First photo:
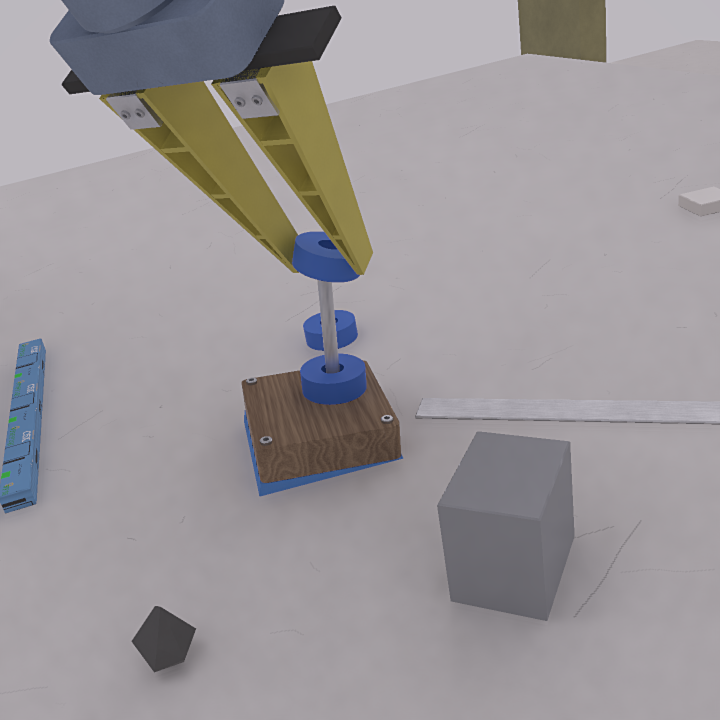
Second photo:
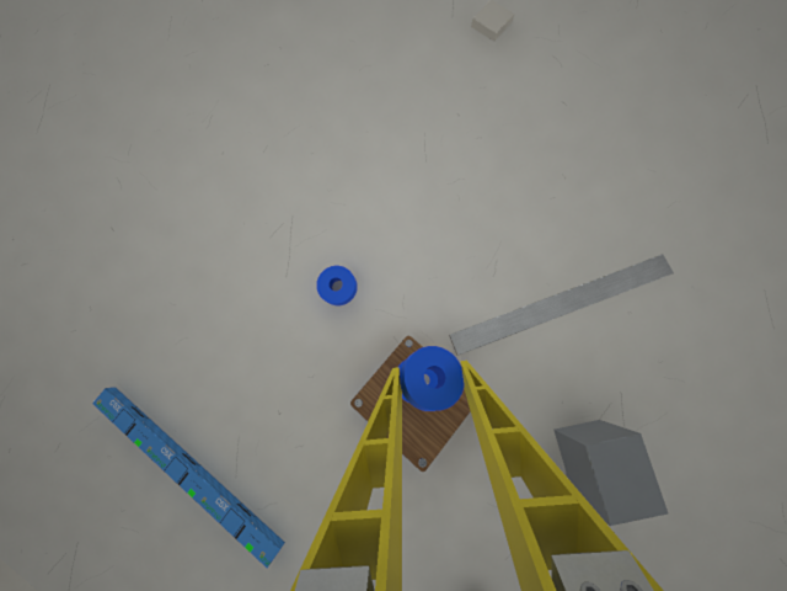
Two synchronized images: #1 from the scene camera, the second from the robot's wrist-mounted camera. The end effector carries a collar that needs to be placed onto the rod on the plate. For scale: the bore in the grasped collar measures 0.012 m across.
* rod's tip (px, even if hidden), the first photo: (324, 275)
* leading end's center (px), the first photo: (326, 268)
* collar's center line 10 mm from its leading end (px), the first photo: (329, 249)
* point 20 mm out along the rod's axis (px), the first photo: (320, 236)
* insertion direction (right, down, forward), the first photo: [0.07, 0.89, 0.45]
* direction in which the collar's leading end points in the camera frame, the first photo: [-0.16, 0.86, 0.47]
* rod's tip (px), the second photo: (423, 380)
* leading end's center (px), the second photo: (427, 379)
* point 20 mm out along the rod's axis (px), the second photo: (427, 380)
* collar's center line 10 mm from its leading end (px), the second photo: (433, 377)
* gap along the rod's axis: 4.3 mm
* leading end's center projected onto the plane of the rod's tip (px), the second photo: (427, 379)
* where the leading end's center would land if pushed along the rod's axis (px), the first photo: (327, 276)

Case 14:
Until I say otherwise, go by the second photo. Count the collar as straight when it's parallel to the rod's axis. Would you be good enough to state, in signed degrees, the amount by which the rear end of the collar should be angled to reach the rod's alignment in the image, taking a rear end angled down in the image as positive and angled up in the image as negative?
+6.6°

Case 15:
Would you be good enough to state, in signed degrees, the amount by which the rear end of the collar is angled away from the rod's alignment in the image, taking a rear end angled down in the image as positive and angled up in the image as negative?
-6.6°

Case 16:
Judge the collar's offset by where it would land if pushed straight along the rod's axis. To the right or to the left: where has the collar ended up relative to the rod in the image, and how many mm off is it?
To the right, 1.9 mm

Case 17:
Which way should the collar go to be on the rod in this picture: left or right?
left
